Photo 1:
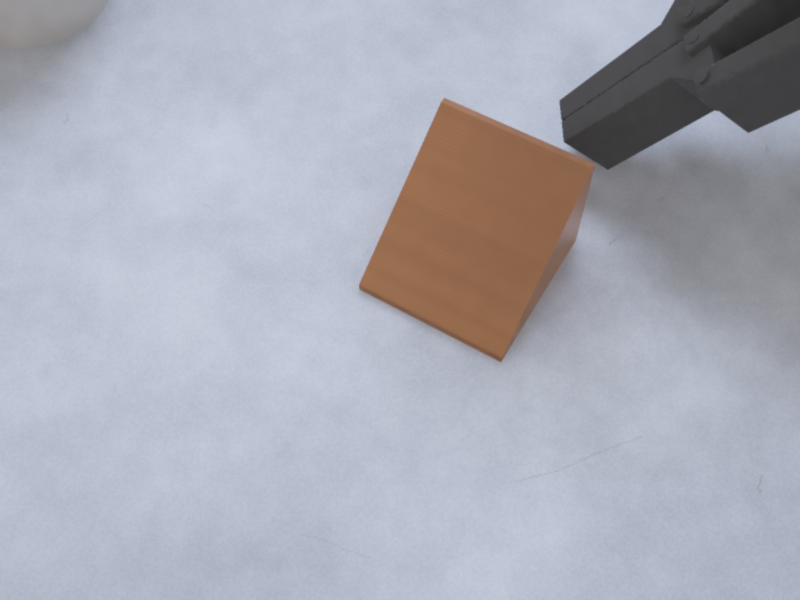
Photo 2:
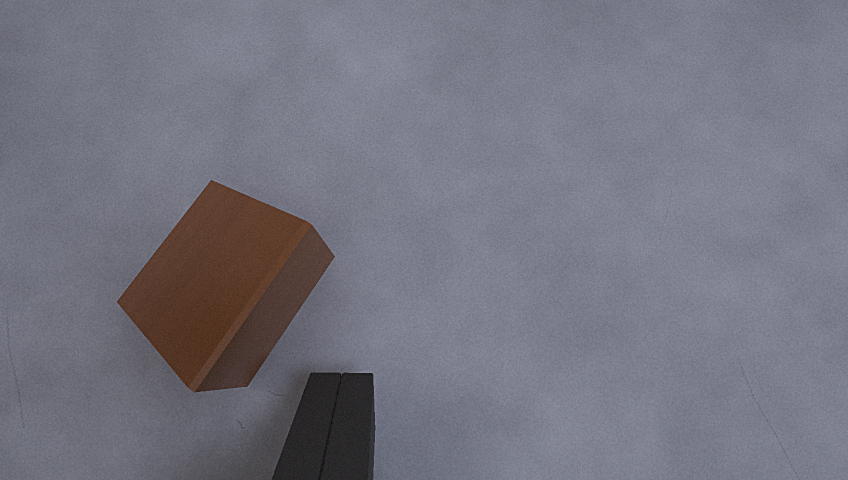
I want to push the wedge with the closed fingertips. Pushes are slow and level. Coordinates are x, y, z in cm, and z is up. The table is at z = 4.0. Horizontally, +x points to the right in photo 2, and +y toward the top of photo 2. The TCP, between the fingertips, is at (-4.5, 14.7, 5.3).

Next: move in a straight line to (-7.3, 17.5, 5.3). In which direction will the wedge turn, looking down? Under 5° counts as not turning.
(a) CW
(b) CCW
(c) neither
c
